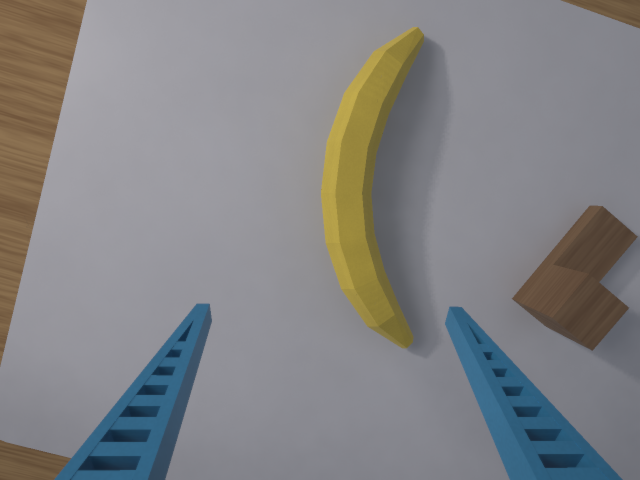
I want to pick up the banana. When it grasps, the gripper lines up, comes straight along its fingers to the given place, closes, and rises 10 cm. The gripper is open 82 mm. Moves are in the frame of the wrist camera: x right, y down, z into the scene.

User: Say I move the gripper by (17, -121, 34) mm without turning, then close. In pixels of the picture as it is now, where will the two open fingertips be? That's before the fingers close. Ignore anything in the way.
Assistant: (273, 16) and (461, 25)

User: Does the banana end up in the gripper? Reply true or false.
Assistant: false

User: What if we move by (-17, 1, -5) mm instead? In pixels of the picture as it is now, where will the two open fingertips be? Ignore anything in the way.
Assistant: (153, 319) and (400, 321)

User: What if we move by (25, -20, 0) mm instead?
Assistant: (284, 255) and (518, 259)

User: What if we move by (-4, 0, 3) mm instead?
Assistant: (201, 310) and (433, 313)

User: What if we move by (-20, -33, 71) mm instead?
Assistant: (210, 223) and (365, 226)
